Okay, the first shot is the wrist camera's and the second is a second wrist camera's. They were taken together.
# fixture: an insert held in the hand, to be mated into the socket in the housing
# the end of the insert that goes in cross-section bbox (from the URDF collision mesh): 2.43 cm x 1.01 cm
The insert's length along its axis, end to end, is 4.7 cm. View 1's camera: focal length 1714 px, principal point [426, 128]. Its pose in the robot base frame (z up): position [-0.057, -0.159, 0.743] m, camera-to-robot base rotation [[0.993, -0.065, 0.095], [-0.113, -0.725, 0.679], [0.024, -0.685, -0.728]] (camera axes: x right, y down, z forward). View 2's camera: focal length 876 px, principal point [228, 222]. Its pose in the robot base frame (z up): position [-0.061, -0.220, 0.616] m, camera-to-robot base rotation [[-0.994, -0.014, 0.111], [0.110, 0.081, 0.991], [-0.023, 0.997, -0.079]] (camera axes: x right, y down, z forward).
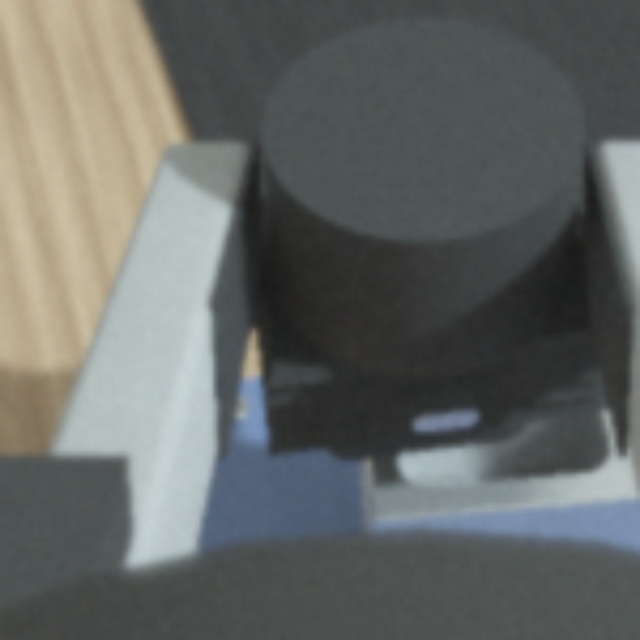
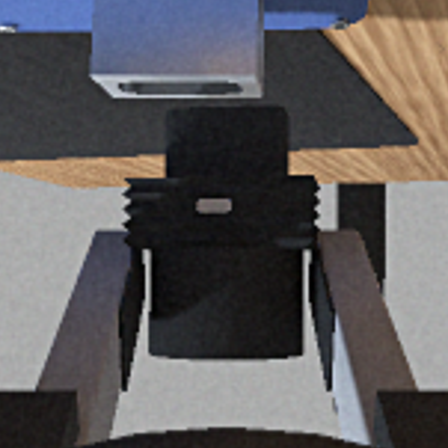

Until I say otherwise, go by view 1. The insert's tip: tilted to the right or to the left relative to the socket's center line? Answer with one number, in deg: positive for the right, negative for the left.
1
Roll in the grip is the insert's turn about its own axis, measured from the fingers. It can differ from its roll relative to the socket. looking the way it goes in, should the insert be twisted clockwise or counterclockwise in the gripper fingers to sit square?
clockwise
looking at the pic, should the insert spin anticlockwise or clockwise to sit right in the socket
clockwise
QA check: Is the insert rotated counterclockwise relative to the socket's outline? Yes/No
Yes
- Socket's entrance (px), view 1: [503, 441]
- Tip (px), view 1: [422, 416]
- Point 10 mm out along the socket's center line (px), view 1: [508, 391]
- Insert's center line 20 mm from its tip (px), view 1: [423, 305]
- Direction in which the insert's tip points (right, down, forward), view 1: [0.00, 0.70, 0.72]
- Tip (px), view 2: [226, 111]
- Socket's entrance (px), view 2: [180, 88]
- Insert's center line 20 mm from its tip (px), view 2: [226, 212]
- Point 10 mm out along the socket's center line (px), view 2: [178, 138]
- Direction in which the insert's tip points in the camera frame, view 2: [0.00, -1.00, 0.06]
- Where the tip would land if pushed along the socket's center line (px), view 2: [227, 90]
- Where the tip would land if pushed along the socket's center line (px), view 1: [422, 437]
